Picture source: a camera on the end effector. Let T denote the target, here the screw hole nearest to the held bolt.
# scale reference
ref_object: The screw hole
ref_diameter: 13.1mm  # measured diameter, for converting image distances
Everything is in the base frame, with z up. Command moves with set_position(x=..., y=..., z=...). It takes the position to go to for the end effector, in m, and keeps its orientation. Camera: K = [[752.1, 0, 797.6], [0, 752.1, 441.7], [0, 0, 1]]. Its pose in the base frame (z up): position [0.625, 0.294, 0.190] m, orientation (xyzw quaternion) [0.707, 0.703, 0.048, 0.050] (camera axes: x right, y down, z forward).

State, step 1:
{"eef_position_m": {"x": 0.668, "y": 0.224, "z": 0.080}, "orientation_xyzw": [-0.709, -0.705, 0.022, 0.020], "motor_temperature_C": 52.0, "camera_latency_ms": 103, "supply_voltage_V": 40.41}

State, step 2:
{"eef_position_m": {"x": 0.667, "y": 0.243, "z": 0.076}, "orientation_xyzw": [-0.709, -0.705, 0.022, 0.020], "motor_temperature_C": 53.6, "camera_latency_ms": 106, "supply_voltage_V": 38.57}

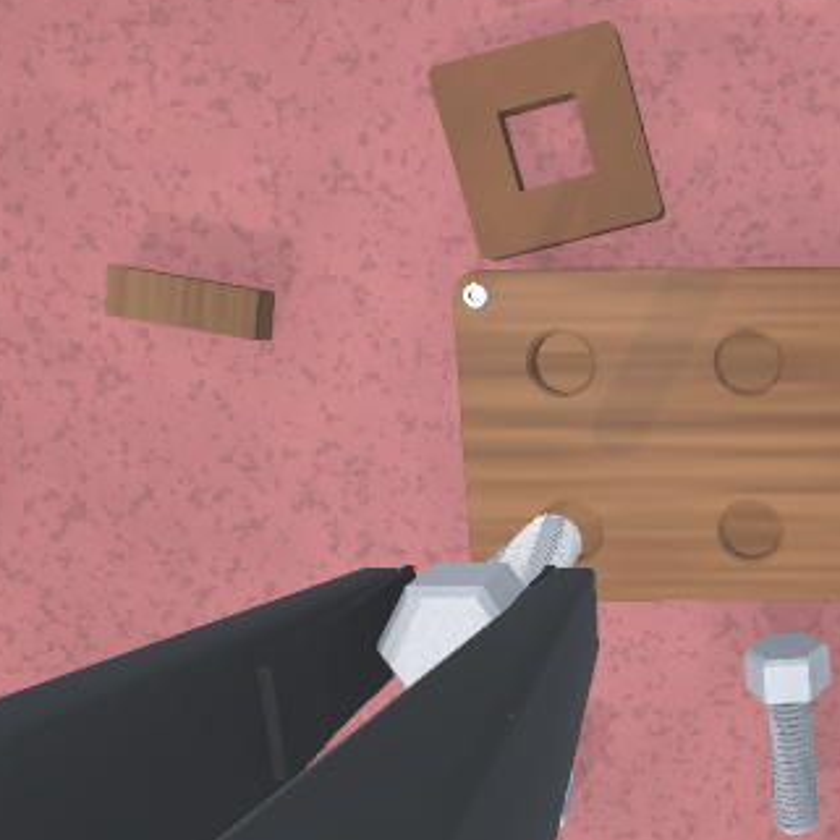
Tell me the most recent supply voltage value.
38.57 V
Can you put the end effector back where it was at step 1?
set_position(x=0.668, y=0.224, z=0.080)
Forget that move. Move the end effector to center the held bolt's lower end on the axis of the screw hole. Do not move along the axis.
set_position(x=0.668, y=0.243, z=0.076)
